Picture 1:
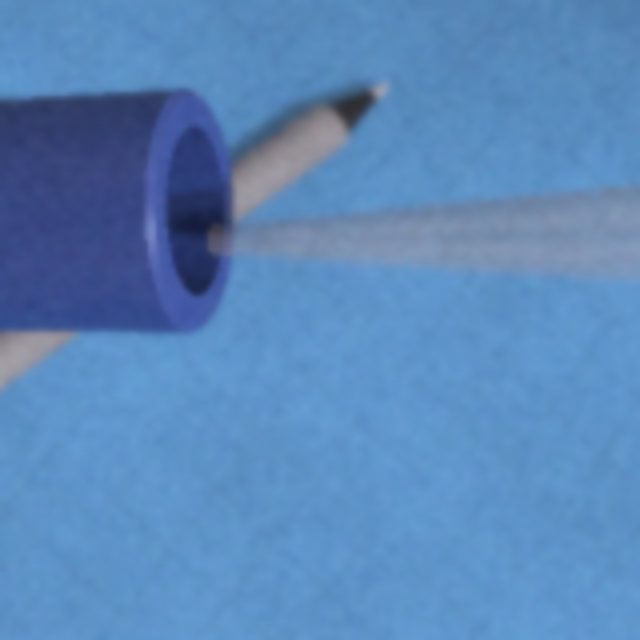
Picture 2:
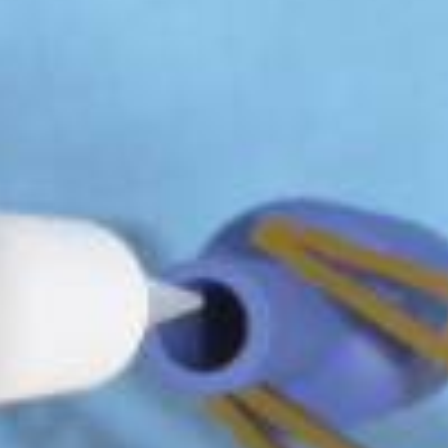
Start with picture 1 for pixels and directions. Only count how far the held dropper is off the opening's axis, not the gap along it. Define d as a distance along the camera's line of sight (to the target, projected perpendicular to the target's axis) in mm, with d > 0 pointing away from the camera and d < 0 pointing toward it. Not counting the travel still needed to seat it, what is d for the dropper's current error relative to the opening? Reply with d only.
2
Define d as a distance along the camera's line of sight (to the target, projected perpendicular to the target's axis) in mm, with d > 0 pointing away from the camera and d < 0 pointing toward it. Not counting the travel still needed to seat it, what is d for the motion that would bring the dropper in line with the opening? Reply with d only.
-2
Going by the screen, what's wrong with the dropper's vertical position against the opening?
It's low
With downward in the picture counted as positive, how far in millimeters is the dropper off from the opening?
+2 mm
